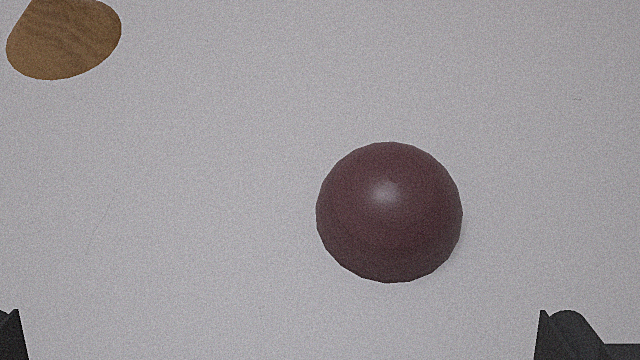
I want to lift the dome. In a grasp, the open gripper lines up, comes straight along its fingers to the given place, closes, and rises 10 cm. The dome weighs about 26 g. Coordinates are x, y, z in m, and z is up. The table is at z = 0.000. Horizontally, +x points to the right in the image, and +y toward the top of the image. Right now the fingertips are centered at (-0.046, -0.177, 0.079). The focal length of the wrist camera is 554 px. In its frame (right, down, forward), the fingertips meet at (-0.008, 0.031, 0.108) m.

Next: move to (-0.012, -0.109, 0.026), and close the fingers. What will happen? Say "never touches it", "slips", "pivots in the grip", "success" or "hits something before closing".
slips

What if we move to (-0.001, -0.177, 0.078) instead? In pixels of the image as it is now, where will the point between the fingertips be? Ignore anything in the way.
(510, 338)

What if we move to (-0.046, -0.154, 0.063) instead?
(287, 258)

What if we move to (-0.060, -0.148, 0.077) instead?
(222, 209)

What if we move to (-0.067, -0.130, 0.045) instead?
(223, 207)

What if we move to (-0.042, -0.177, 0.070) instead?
(301, 349)
